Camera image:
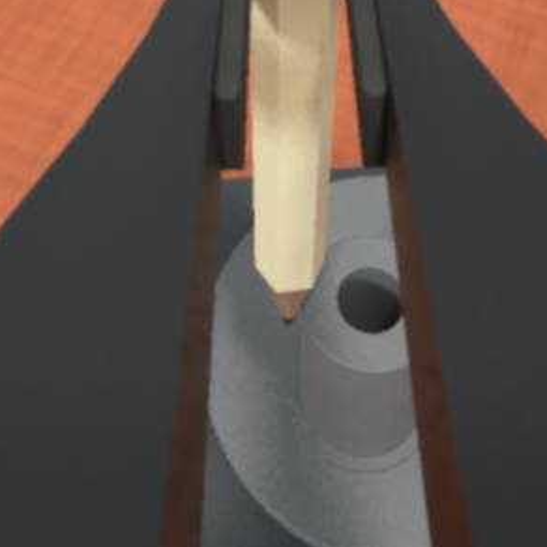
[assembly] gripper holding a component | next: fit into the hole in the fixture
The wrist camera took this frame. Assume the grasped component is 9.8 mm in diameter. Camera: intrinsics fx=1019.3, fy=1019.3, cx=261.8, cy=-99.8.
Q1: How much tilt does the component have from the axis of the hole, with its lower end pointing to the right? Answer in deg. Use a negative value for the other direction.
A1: -1
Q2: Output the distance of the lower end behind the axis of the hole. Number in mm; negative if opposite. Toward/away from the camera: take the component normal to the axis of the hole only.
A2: -4.6
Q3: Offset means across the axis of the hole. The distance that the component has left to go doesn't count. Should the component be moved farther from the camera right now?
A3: Yes
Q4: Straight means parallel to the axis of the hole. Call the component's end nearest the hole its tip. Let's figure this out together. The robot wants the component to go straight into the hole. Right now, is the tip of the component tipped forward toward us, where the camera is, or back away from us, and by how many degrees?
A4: Forward toward us, 4 degrees.
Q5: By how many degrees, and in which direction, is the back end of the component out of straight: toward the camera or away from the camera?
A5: 4°, away from the camera
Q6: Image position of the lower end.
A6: (288, 323)
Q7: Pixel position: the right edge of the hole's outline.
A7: (405, 302)
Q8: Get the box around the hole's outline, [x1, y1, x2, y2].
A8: [336, 267, 405, 334]
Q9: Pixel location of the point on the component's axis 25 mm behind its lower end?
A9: (290, 234)
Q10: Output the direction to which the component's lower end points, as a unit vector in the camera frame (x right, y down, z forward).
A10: [0.01, 0.76, 0.65]
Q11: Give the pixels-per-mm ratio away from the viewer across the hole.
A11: 6.3
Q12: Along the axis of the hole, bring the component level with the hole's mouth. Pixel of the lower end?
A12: (288, 323)
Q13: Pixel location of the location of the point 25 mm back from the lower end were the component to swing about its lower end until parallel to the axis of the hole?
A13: (286, 244)
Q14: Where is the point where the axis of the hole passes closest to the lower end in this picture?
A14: (370, 299)
